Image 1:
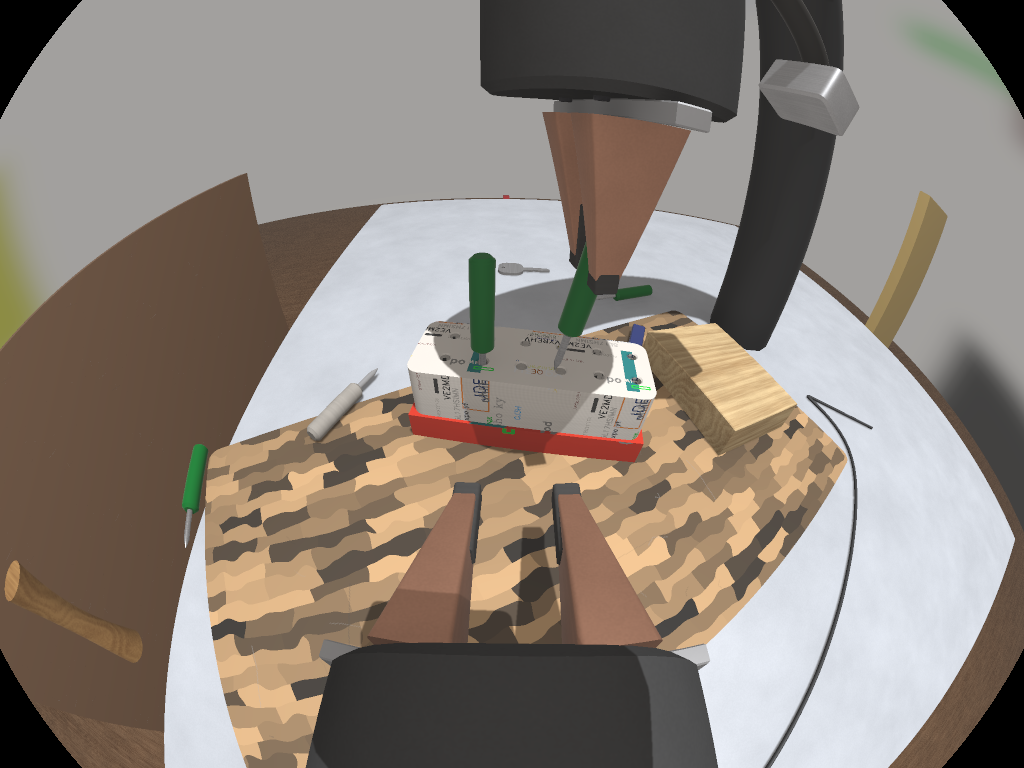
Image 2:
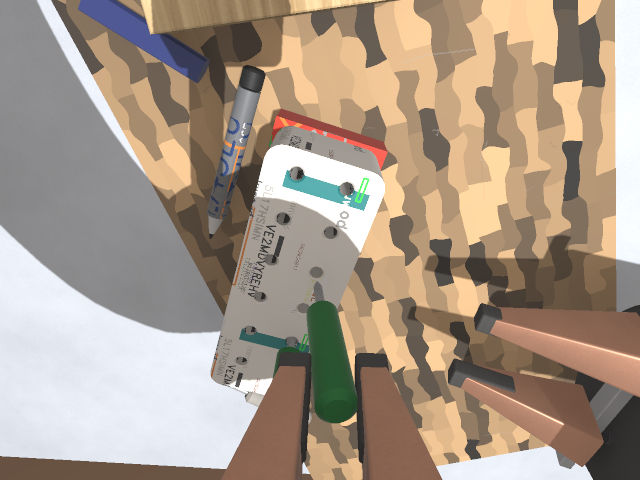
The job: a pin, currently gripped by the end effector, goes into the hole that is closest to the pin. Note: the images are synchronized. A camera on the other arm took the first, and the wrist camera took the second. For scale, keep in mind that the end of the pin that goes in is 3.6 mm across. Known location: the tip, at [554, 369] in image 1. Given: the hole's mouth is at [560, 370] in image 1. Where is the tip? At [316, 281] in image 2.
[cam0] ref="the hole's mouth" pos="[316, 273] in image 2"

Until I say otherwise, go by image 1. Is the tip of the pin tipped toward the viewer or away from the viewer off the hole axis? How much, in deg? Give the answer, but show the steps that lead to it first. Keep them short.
If it were straight, the pin would be seen about 51° from end-on
It's seen about 48° from end-on
Its tail end leans 51 - 48 = 3° toward the viewer, so its tip points away from the viewer
So: Away, 3°

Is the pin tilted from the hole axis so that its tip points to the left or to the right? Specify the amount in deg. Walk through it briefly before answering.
Tip at [554, 369]
30 mm back along its center line: [572, 323]
If it were straight, that would be at [562, 318]
The difference has a component of 10.4 px to the right
At about 2.23 px/mm, that's 10.4 / 2.23 = 4.7 mm
Its tail end leans asin(4.7 / 30) = 9° that way, so its tip points to the left
So: Left, 9°

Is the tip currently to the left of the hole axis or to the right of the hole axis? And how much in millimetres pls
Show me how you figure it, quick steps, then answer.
Tip at [554, 369], hole at [560, 370]
Gap along the axis ≈ 1.1 mm
Pushed straight in, it lands at [554, 371]
Its miss has a component of 6.2 px to the left
Scale that way ≈ 1.98 px/mm
Offset = 6.2 / 1.98 = 3.1 mm
So: Left, 3.1 mm

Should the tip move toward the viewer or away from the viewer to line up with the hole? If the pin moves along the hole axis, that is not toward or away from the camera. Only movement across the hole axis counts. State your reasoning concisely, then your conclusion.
Image 1: tip at [554, 369], hole at [560, 370]
Image 2: tip at [316, 281], hole at [316, 273]
Let g be the gap along the axis, d the offset away from image 1's camera, and s the offset to the right in image 1
s ≈ -3.1 mm
In image 1 it looks -0.1 mm out along the axis: 0.77 g + 0.64 d + 0.01 s = -0.1
In image 2 it looks 0.5 mm across the axis (right is positive): -0.96 d + 0.29 s = 0.5
Solving: g = 1.1 mm, d = -1.5 mm
So: Away
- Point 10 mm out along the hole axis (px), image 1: [563, 354]
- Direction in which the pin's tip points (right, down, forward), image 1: [-0.18, 0.66, 0.73]
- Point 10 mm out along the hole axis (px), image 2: [315, 286]
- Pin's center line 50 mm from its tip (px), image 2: [328, 353]
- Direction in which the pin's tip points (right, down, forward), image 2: [-0.10, -0.35, 0.93]
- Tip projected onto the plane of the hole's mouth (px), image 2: [317, 280]
